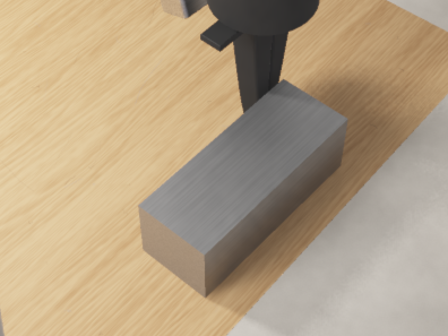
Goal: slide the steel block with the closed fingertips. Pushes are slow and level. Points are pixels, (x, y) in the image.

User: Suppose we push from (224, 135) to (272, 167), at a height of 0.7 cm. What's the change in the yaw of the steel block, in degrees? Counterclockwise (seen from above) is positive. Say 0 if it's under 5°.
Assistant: -21
